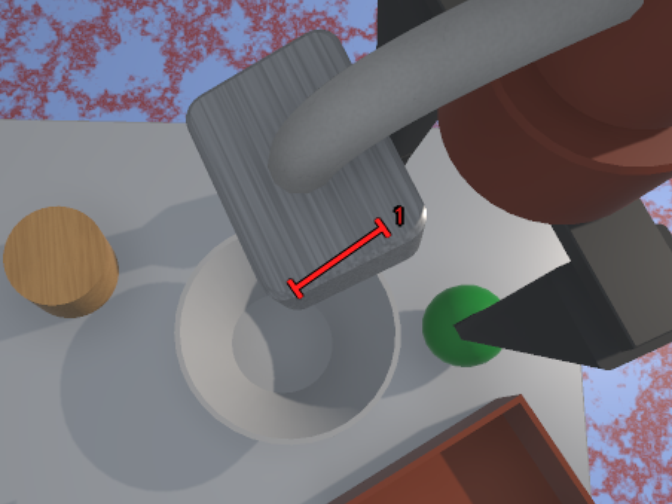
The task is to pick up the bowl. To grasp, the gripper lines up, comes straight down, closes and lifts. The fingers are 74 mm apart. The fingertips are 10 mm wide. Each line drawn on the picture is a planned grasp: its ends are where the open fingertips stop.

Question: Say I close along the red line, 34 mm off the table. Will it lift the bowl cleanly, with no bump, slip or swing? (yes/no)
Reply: no
